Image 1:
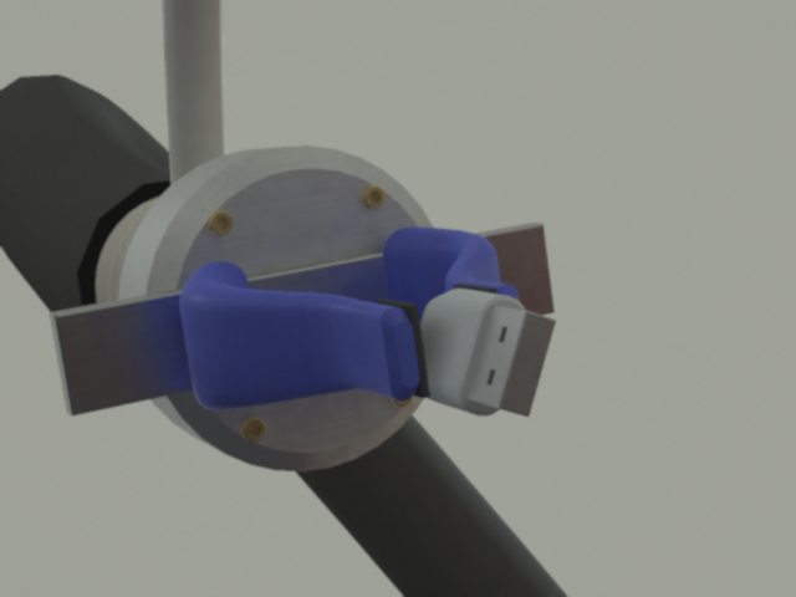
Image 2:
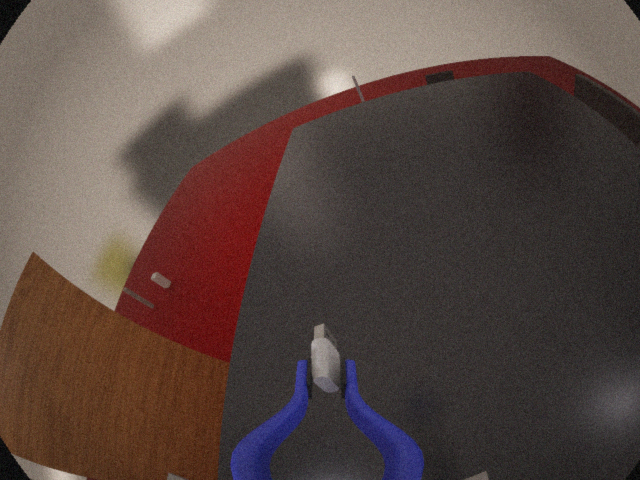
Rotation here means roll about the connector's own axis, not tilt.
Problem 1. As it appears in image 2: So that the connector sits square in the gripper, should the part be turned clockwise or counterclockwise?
Clockwise
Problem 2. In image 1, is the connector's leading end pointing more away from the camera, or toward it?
Toward
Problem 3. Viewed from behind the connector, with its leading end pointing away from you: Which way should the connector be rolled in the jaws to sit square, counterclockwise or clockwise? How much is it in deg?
26 degrees clockwise
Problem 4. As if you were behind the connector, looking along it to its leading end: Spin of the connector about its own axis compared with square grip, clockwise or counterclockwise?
Counterclockwise
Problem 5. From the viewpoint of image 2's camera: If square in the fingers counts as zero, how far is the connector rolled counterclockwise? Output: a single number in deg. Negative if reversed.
26
